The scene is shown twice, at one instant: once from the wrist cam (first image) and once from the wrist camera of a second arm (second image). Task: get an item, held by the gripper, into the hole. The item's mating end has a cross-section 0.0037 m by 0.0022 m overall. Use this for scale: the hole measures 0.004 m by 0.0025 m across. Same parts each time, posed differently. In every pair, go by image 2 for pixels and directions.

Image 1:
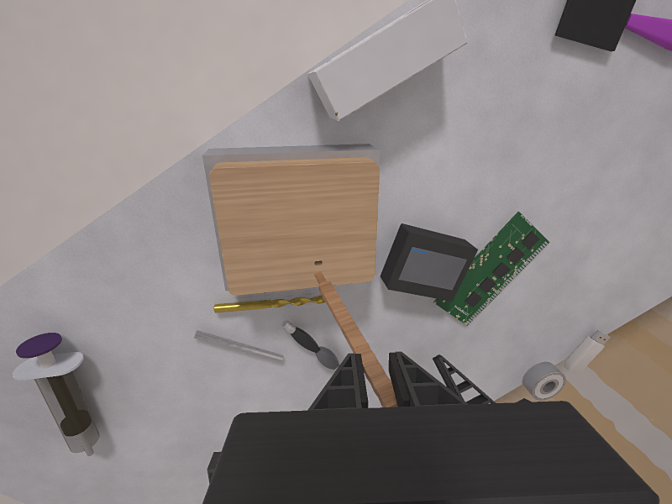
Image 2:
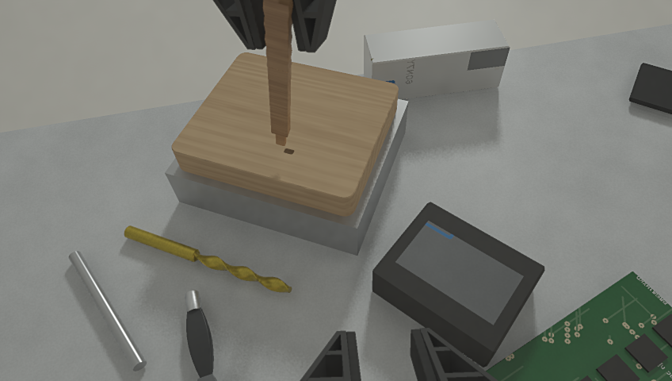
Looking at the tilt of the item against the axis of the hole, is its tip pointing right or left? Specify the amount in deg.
Left, 4°

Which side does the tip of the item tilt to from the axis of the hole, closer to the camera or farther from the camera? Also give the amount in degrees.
Farther, 17°

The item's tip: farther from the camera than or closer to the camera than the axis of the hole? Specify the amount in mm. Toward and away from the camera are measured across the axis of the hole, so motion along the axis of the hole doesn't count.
Closer, 1.2 mm

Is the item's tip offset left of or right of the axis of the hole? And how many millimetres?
Left, 2.5 mm
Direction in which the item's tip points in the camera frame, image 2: [-0.09, 0.36, 0.93]
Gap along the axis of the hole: 6.8 mm

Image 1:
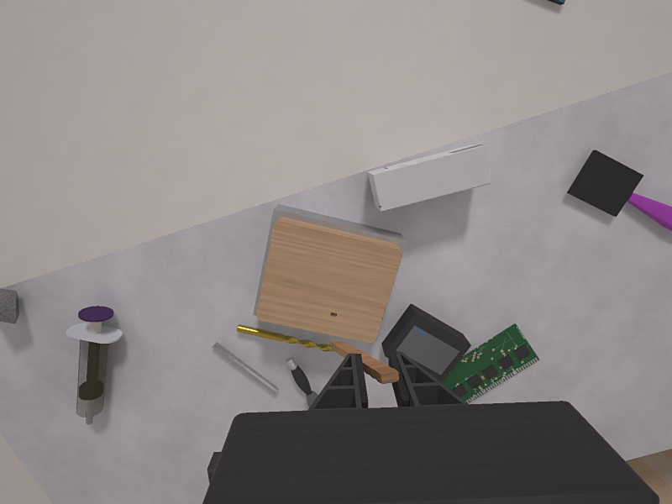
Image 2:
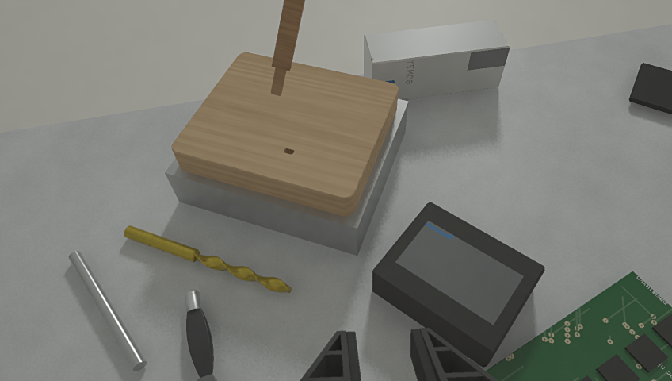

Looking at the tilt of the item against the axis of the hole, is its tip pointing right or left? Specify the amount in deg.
Left, 20°

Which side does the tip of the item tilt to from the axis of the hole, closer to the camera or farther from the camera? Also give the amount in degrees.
Closer, 16°

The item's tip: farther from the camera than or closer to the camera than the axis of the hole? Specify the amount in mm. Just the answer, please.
Closer, 1.0 mm

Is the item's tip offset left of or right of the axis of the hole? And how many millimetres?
Left, 1.0 mm
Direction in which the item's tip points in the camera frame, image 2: [-0.25, 0.81, 0.54]
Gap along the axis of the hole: 31.0 mm

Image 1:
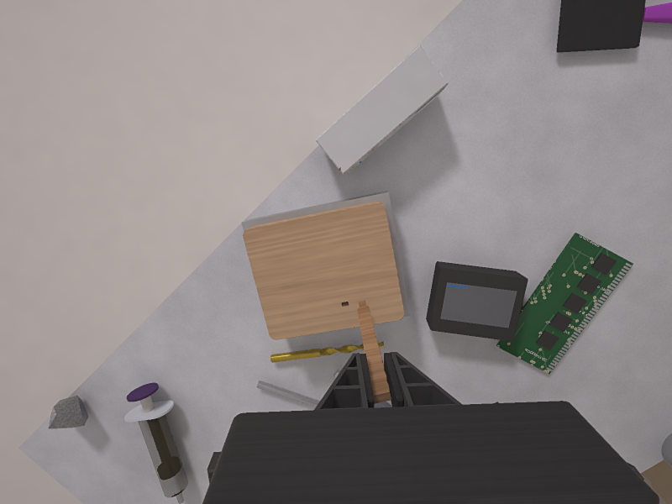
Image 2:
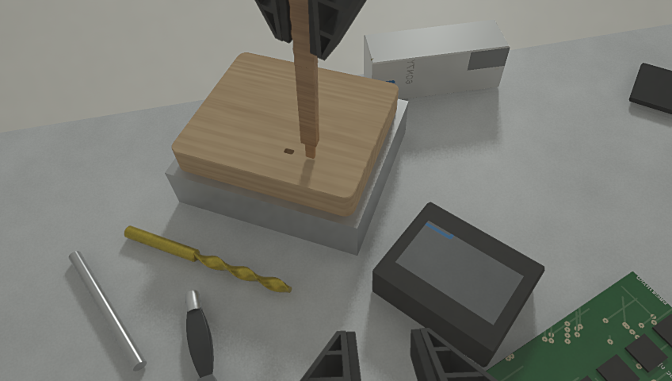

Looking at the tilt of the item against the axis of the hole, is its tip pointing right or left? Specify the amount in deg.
Left, 2°

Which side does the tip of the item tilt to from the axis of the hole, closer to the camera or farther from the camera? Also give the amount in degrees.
Farther, 7°

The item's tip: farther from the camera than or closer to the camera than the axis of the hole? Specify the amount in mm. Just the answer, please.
Closer, 4.8 mm

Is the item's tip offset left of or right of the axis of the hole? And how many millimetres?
Right, 8.1 mm
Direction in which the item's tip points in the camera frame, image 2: [-0.02, 0.50, 0.87]
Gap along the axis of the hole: 1.0 mm

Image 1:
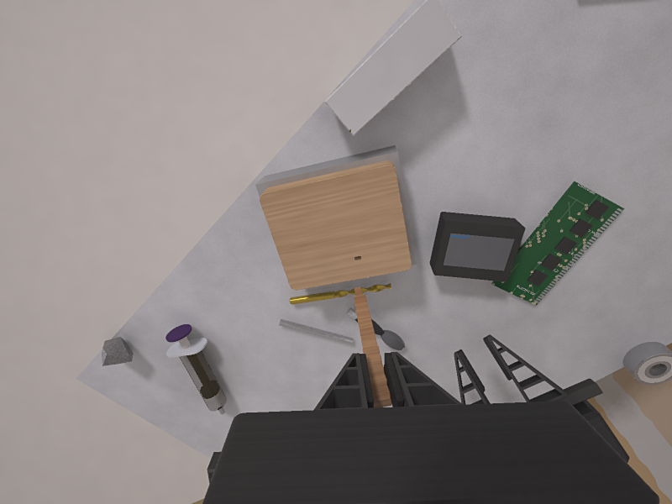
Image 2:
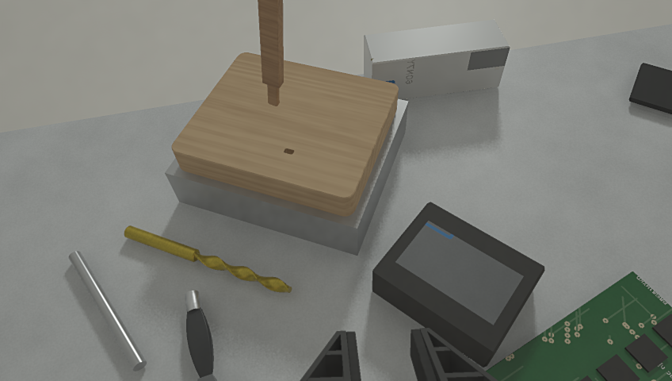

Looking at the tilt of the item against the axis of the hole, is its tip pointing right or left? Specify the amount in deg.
Left, 6°

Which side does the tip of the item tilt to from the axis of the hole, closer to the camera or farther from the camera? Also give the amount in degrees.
Farther, 4°

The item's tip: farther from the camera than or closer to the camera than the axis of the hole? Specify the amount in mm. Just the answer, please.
Closer, 2.9 mm

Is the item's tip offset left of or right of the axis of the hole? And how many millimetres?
Left, 2.3 mm
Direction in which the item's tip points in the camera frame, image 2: [-0.08, 0.57, 0.82]
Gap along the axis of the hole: 28.7 mm
